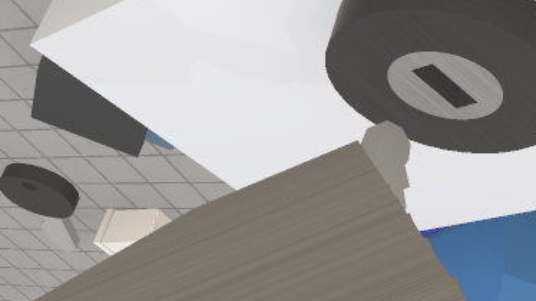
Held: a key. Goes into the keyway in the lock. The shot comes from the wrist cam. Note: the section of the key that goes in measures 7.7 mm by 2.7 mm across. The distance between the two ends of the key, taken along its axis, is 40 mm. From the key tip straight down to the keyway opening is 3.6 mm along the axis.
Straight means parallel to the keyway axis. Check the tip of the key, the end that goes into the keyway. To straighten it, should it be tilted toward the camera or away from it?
Toward the camera
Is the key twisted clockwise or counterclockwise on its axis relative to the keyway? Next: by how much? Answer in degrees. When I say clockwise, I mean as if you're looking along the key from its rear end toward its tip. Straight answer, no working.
clockwise, 7°
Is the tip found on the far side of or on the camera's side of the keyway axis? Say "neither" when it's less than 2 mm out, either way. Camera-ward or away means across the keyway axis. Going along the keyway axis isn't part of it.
far side
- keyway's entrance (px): [444, 86]
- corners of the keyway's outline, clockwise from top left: [410, 70], [432, 63], [478, 102], [456, 108]
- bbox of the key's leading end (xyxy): [382, 127, 410, 151]
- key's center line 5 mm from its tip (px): [389, 159]
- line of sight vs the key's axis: 30°
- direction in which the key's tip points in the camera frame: [0.24, -0.29, 0.93]
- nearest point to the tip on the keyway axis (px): [438, 112]
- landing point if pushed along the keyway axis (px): [402, 114]
